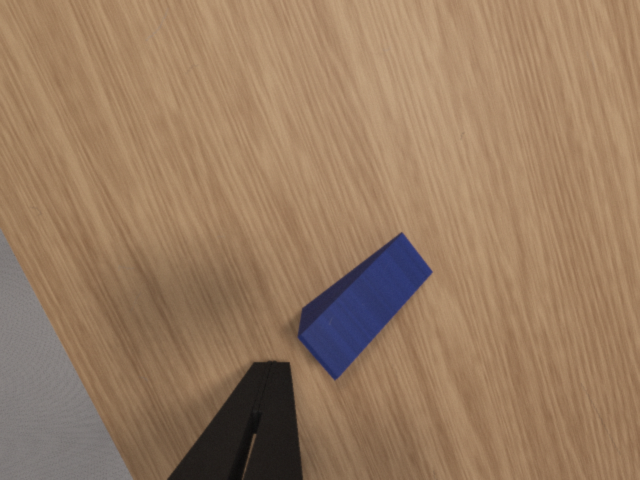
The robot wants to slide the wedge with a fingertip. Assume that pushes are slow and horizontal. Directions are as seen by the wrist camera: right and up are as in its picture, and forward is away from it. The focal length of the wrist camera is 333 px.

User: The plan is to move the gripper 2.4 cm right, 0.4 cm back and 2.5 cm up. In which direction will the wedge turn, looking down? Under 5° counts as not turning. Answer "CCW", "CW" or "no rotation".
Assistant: no rotation
